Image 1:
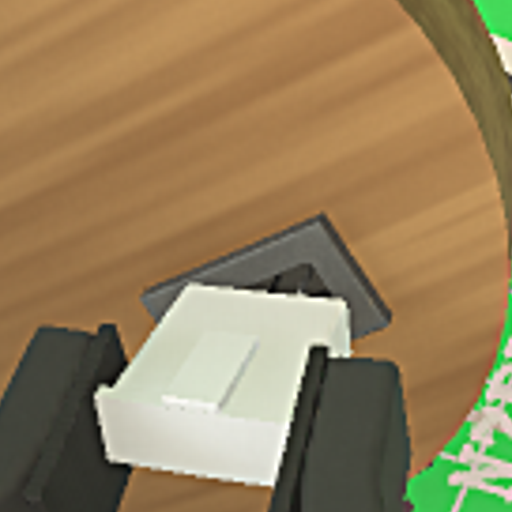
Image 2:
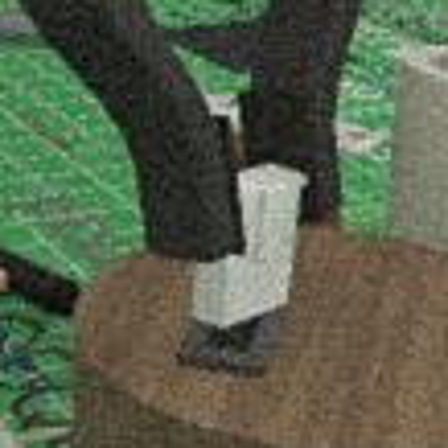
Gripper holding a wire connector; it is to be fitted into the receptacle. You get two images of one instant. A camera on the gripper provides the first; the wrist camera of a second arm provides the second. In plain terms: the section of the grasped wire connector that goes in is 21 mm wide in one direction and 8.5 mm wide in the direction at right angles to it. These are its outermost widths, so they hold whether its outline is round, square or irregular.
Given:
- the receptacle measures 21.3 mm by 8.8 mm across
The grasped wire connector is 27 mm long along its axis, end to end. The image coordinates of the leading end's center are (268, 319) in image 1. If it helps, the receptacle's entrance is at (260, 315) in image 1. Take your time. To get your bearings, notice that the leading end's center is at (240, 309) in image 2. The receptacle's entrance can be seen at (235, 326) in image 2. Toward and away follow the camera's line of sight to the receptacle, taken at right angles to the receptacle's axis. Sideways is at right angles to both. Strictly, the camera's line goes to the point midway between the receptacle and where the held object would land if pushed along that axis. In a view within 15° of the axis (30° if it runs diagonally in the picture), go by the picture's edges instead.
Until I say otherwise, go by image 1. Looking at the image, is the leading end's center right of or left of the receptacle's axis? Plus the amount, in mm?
1.1 mm right
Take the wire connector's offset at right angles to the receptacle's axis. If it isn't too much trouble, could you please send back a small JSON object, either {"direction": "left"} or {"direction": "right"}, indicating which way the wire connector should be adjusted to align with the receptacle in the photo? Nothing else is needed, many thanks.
{"direction": "left"}
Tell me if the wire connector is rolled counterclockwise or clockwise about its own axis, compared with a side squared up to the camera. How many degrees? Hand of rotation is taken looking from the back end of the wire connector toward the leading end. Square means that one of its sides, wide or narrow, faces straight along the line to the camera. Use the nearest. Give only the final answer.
30 deg counterclockwise
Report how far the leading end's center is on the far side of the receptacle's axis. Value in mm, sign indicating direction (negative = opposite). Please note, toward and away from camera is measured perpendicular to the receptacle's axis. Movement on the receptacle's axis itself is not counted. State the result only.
-4.1
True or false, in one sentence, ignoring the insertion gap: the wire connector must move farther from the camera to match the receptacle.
True, it must move farther from the camera.
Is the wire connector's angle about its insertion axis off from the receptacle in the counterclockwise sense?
No.
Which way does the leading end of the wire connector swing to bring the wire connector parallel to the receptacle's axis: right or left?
left
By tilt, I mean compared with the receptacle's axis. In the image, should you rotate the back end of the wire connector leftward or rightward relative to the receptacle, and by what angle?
Rightward, 3°
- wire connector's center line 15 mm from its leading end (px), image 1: (231, 384)
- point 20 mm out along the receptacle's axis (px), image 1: (219, 399)
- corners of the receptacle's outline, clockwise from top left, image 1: (178, 314), (308, 260), (345, 314), (215, 365)
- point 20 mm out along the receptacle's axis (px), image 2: (241, 235)
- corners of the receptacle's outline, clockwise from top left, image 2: (224, 303), (265, 309), (246, 352), (202, 345)
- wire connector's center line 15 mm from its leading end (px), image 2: (247, 238)
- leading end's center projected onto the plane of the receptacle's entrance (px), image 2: (238, 336)
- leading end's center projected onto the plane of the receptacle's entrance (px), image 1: (279, 296)
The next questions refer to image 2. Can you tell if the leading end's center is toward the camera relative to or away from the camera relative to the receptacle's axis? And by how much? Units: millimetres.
4.2 mm toward
